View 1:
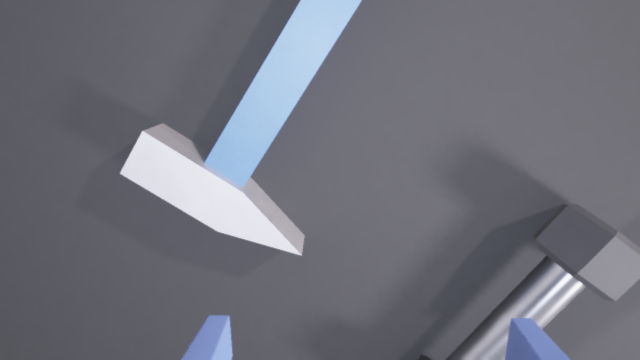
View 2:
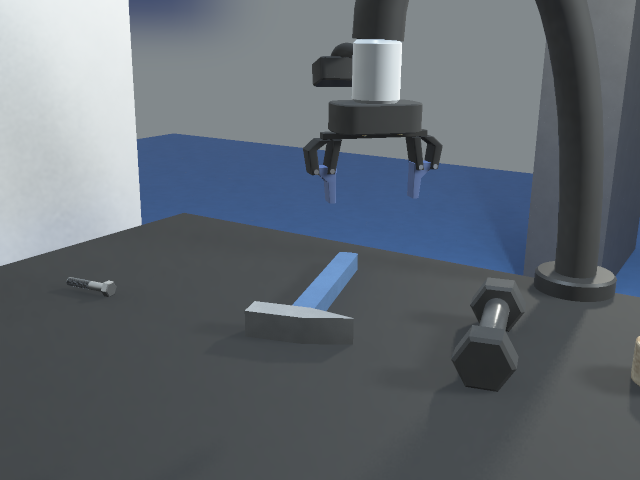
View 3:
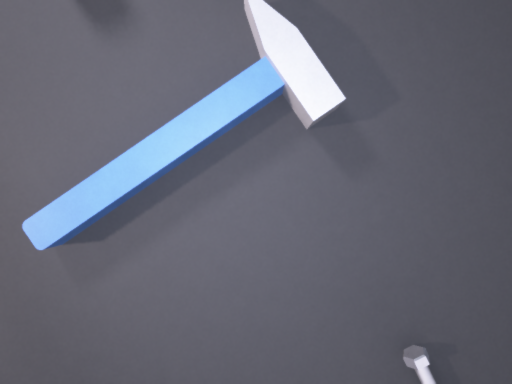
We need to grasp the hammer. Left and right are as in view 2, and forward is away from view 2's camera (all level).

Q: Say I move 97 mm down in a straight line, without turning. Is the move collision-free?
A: Yes
